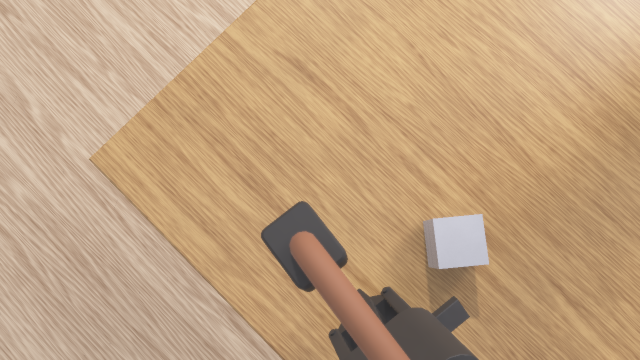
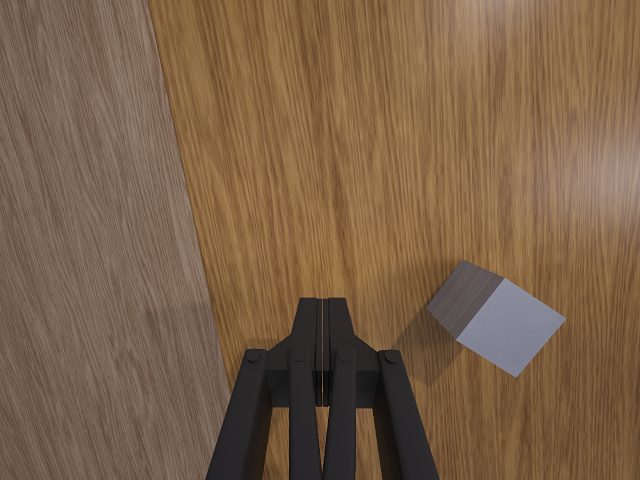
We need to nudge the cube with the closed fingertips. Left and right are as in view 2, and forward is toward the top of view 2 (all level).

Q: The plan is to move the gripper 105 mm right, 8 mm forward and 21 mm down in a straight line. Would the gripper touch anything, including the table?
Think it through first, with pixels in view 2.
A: Path of the gripper's tip: (322, 316) to (523, 284)
Height above the table: 48 mm to 26 mm
After 58 mm, a finger hits the cube at (466, 326).
Answer: Yes
